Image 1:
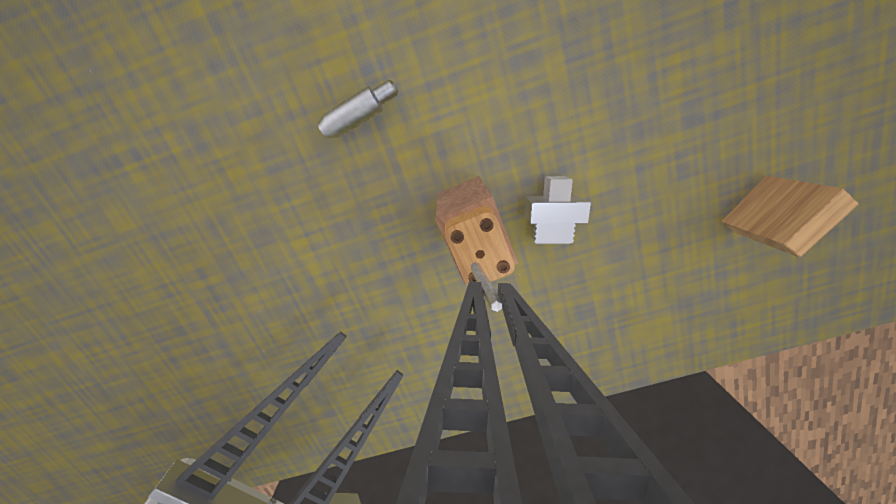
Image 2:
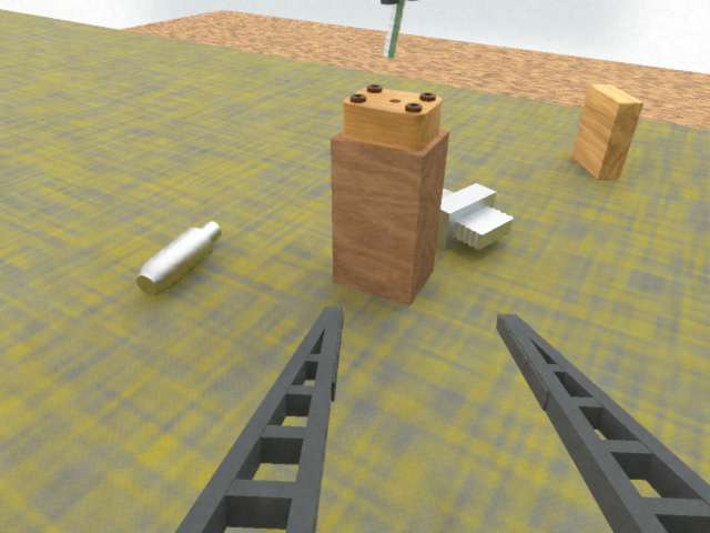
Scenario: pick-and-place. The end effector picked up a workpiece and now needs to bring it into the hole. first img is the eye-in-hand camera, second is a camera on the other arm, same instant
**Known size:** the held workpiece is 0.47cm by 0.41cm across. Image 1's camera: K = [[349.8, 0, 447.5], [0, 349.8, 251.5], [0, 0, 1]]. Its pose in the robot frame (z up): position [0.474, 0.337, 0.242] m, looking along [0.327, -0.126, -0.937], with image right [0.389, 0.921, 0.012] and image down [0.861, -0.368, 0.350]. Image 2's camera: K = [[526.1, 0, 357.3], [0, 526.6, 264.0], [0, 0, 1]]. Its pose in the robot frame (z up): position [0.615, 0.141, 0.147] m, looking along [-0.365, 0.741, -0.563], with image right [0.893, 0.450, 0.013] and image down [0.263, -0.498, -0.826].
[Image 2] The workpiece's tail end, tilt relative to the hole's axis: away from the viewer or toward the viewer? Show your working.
Tip at [388, 57]
10 mm back along its center line: [394, 27]
If it were straight, that would be at [390, 27]
The difference has a component of 0.4 px away from the viewer
At about 0.54 px/mm, that's 0.4 / 0.54 = 0.7 mm
Its tail end leans asin(0.7 / 10) = 4° that way, so its tip points toward the viewer
Answer: away

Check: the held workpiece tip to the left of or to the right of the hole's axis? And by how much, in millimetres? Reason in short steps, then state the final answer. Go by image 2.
Tip at [388, 57], hole at [395, 101]
Gap along the axis ≈ 16.6 mm
Pushed straight in, it lands at [386, 102]
Its miss has a component of 8.4 px to the left
Scale that way ≈ 2.59 px/mm
Offset = 8.4 / 2.59 = 3.2 mm
Answer: left, 3.2 mm

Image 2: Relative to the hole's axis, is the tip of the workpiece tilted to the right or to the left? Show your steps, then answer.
Tip at [388, 57]
10 mm back along its center line: [394, 27]
If it were straight, that would be at [390, 27]
The difference has a component of 4.1 px to the right
At about 2.81 px/mm, that's 4.1 / 2.81 = 1.5 mm
Its tail end leans asin(1.5 / 10) = 9° that way, so its tip points to the left
Answer: left

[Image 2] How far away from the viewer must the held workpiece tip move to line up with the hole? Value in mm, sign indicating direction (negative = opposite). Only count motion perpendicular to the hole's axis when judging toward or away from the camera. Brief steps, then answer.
Image 2: tip at [388, 57], hole at [395, 101]
Image 1: tip at [475, 266], hole at [480, 254]
Let g be the gap along the axis, d the offset away from image 2's camera, and s the offset to the right in image 2
s ≈ -3.3 mm
In image 2 it looks 15.2 mm out along the axis: 0.96 g + 0.29 d = 15.2
In image 1 it looks -3.5 mm across the axis (right is positive): 0.87 d + 0.49 s = -3.5
Solving: g = 16.5 mm, d = -2.2 mm
Answer: +2.2
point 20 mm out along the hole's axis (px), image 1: [484, 270]
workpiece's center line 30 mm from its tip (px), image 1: [494, 302]
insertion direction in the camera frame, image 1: [-0.01, -0.35, 0.94]
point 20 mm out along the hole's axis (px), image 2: [398, 46]
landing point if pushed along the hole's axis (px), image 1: [472, 252]
